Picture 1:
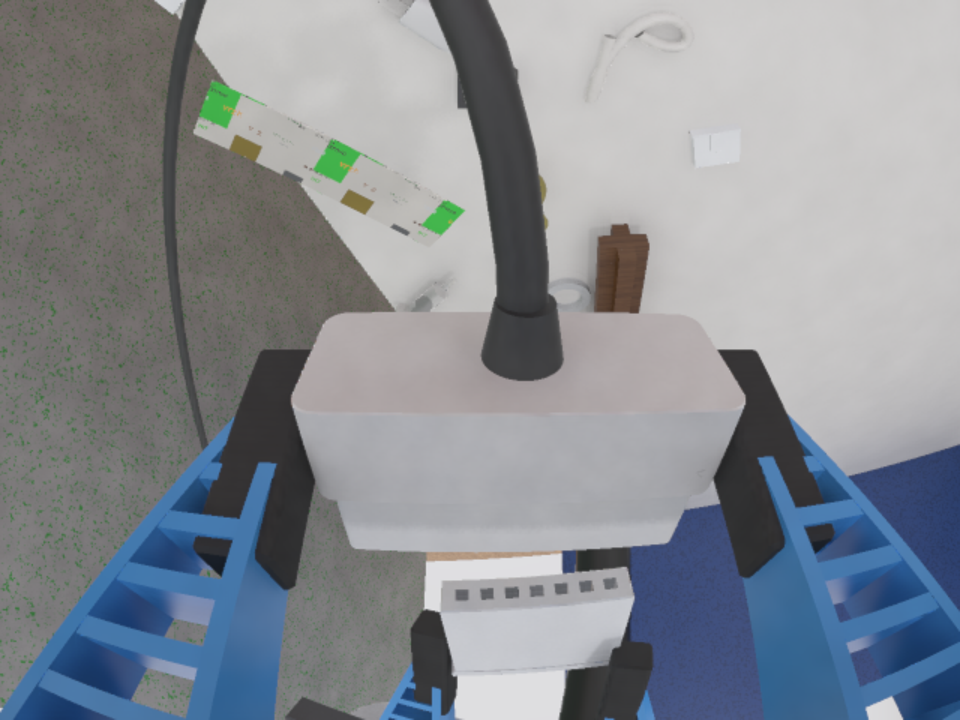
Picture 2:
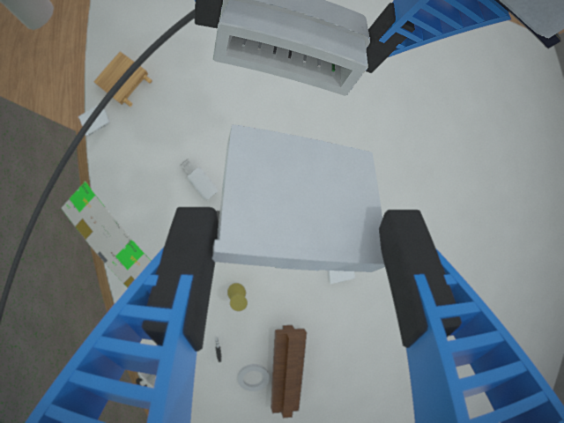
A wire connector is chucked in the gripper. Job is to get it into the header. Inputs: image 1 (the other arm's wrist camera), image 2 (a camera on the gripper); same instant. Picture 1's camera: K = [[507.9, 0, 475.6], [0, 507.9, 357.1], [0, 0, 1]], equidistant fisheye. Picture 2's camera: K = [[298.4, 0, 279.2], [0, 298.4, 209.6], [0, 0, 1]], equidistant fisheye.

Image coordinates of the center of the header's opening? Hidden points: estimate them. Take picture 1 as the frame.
[511, 507]

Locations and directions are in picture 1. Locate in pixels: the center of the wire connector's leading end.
[536, 590]

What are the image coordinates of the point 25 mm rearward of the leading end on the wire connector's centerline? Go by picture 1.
[535, 654]

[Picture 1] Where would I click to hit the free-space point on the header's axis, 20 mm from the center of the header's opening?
[504, 582]

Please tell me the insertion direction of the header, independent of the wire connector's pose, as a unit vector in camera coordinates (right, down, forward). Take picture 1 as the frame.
[0.00, -0.81, -0.58]

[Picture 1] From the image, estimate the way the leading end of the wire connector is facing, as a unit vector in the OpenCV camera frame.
[-0.08, -0.86, -0.50]

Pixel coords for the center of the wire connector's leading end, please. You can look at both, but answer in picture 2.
[302, 145]

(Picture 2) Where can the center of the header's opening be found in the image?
[289, 60]

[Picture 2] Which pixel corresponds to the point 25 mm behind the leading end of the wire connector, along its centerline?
[305, 256]

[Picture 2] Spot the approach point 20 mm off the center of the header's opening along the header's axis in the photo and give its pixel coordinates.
[281, 119]

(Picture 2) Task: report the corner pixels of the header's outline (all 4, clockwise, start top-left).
[229, 35], [352, 70], [340, 87], [225, 55]

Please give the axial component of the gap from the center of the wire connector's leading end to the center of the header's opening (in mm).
25 mm

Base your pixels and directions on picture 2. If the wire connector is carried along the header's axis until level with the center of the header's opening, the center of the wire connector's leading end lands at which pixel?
[308, 69]

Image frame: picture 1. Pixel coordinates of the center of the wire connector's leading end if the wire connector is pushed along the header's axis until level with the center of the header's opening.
[554, 501]

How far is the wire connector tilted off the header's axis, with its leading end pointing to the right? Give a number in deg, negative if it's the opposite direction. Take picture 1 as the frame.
-5.2

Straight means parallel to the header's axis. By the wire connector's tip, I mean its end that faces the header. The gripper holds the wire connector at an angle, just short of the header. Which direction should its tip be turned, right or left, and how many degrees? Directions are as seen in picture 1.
Right, 5.2 degrees

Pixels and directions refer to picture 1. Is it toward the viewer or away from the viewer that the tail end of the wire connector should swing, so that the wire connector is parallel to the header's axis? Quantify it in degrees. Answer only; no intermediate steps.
away, 4.3°

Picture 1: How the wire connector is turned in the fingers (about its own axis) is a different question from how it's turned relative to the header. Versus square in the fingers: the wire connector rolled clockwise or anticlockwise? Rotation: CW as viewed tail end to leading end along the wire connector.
clockwise

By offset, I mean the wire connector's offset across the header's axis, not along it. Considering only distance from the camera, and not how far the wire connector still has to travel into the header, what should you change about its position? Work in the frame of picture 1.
Move it closer to the camera

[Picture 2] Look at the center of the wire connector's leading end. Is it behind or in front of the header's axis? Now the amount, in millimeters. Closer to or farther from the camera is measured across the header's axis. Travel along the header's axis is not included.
behind, 2 mm

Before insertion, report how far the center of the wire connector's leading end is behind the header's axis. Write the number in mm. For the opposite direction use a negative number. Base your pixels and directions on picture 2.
+2
